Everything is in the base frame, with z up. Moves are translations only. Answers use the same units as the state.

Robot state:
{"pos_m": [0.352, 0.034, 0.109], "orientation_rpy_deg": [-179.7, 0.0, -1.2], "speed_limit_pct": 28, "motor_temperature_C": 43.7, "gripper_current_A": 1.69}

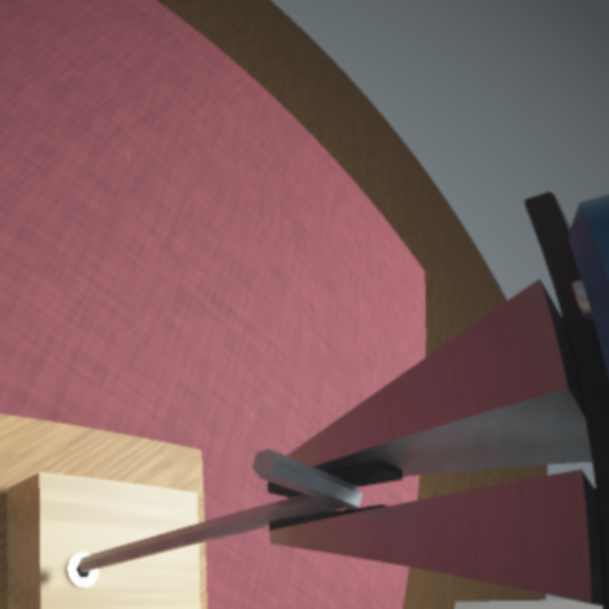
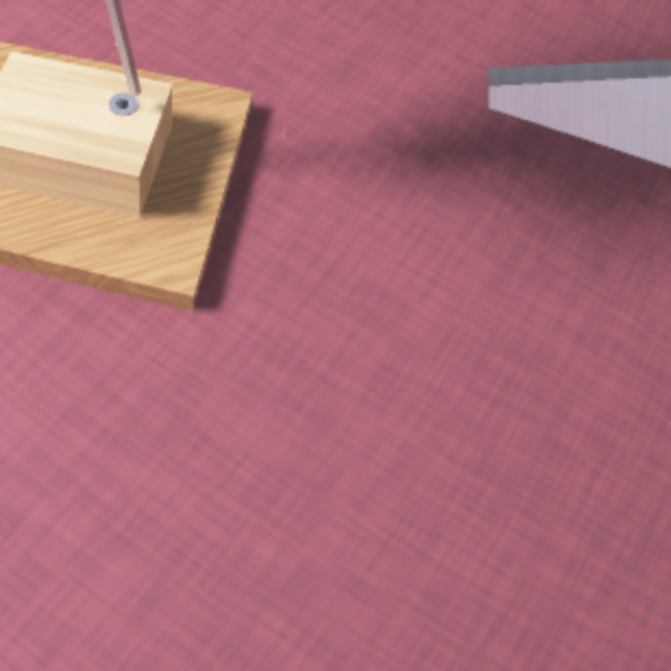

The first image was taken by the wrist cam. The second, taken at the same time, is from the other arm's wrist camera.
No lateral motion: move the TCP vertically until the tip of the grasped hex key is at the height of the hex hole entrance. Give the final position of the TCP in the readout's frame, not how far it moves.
[0.352, 0.034, 0.101]
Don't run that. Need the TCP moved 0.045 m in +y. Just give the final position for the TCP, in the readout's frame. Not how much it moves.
[0.352, 0.079, 0.109]
